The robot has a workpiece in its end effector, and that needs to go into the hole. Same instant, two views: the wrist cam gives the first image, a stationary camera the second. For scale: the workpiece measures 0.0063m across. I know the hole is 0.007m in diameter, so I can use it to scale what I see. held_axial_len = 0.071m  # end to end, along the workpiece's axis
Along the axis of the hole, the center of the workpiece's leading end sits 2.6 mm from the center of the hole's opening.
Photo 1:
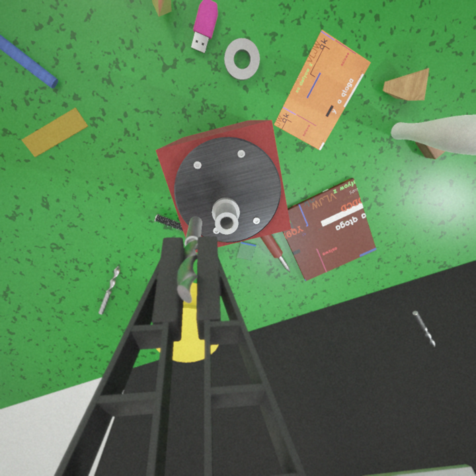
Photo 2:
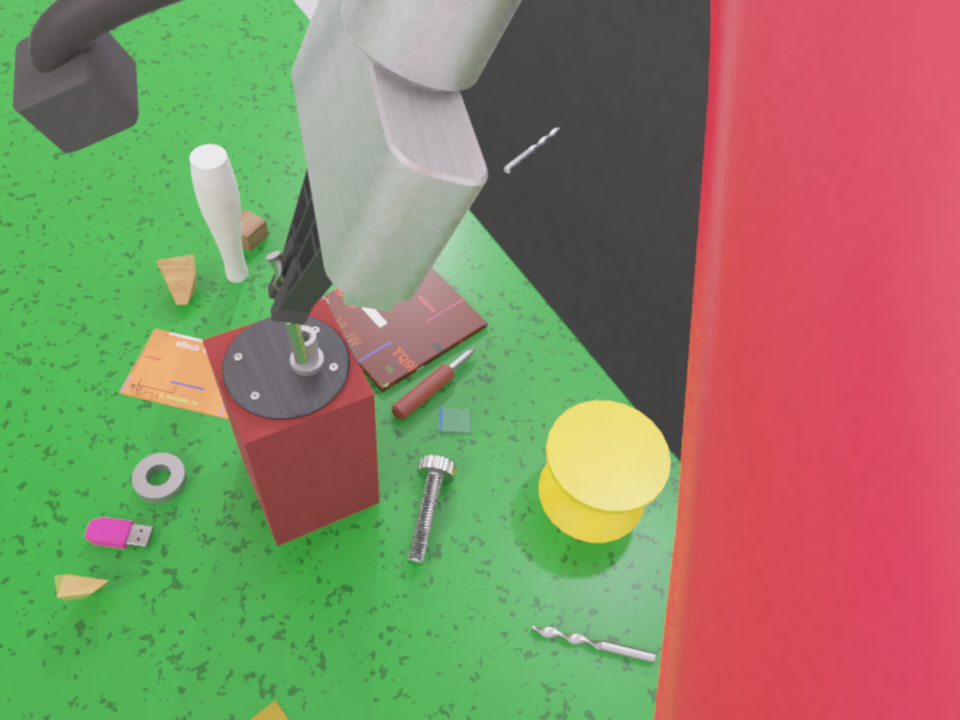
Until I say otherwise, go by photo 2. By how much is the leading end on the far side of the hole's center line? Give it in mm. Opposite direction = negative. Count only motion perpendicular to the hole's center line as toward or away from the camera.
-16

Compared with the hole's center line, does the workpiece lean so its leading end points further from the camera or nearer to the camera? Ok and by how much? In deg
2° nearer

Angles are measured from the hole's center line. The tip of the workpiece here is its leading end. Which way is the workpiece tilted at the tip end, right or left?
Right

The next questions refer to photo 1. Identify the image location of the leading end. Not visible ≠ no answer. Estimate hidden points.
[195, 221]

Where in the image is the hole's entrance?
[226, 223]

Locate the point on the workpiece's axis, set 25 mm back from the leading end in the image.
[193, 238]

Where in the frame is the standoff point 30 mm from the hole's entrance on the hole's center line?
[228, 247]

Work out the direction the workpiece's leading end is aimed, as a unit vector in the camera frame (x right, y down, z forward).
[-0.10, -0.33, 0.94]

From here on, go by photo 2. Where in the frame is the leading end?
[302, 360]

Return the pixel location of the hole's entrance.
[303, 335]

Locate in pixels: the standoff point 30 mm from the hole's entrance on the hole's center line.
[296, 296]

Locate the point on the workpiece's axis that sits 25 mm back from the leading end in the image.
[293, 327]

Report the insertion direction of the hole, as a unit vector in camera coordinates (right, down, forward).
[-0.08, 0.56, 0.82]

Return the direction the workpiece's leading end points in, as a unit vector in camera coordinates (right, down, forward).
[-0.01, 0.58, 0.81]

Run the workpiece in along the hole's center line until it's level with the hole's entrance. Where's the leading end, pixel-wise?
[302, 363]

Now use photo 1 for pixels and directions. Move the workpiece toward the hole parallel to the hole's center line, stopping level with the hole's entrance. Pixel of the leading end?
[196, 220]

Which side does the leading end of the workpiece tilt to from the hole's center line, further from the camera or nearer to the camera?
further
